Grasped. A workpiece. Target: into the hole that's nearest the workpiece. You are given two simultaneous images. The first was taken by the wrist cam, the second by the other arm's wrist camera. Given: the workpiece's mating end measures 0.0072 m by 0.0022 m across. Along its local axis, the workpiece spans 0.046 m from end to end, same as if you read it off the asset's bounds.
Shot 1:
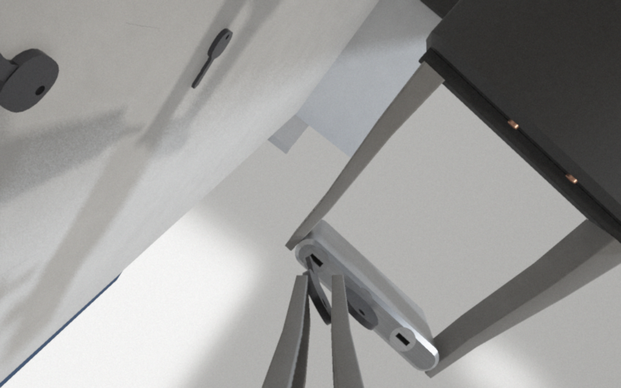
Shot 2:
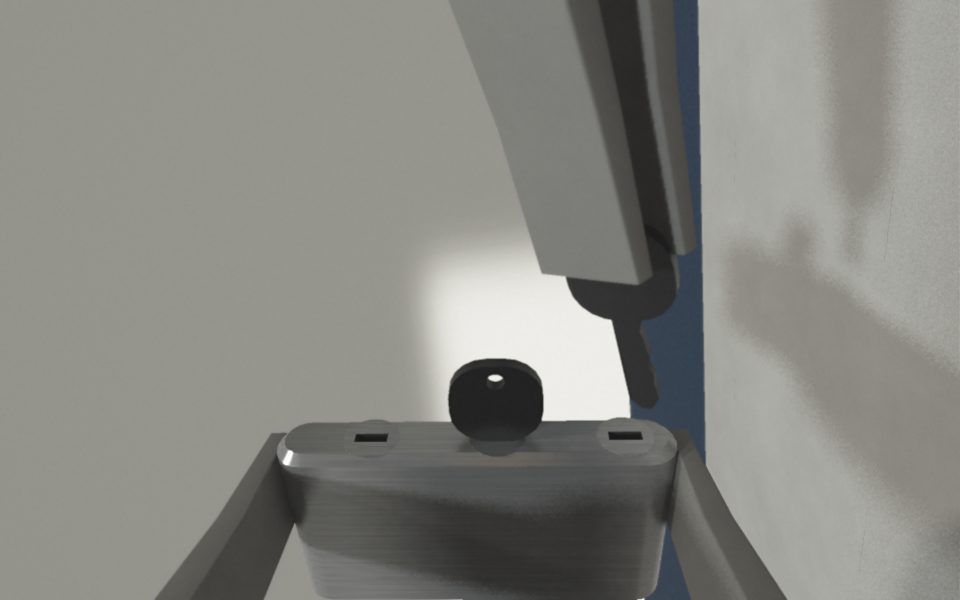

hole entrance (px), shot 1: (316, 260)
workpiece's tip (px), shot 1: (309, 259)
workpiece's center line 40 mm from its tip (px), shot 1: (320, 302)
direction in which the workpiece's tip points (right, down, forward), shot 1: [-0.11, -0.28, 0.96]
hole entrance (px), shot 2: (625, 435)
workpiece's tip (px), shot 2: (648, 404)
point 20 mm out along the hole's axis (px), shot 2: (631, 365)
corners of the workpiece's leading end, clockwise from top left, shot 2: (644, 400), (653, 401), (652, 408), (642, 408)
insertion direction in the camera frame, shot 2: [0.04, 0.86, 0.51]
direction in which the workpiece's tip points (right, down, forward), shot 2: [0.28, 0.80, 0.53]
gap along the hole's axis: 10.3 mm
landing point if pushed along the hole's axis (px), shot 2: (644, 439)
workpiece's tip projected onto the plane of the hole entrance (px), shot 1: (311, 252)

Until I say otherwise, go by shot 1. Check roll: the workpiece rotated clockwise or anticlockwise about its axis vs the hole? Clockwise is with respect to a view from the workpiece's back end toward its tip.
clockwise

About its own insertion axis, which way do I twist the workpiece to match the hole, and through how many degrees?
Counterclockwise, through 21 degrees.

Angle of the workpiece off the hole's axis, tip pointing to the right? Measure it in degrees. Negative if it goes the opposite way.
-14

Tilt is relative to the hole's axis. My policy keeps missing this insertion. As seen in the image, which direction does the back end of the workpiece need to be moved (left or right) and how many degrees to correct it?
Left, 14 degrees

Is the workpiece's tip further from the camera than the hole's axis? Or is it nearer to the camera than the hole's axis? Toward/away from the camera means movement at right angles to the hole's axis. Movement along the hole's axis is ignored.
nearer

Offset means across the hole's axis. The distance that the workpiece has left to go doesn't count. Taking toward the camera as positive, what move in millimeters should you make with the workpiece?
-2.9 mm

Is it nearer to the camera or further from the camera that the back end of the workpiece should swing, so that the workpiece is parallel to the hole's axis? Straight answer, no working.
nearer

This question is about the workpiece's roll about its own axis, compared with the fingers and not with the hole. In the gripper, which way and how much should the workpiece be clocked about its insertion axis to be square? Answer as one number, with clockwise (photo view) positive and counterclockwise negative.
24°

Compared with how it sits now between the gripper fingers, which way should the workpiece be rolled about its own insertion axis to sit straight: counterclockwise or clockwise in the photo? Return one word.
clockwise
